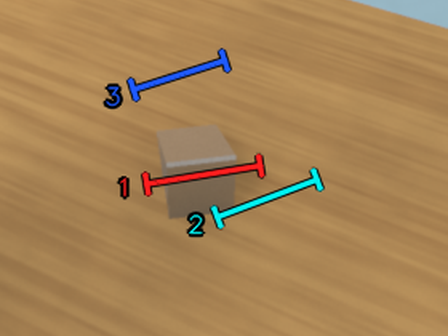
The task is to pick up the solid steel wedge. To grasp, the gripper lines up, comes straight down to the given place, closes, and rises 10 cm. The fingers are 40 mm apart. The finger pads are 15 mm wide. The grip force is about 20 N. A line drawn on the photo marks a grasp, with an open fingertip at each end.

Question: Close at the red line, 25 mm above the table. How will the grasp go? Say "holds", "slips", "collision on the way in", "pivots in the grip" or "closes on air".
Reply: holds
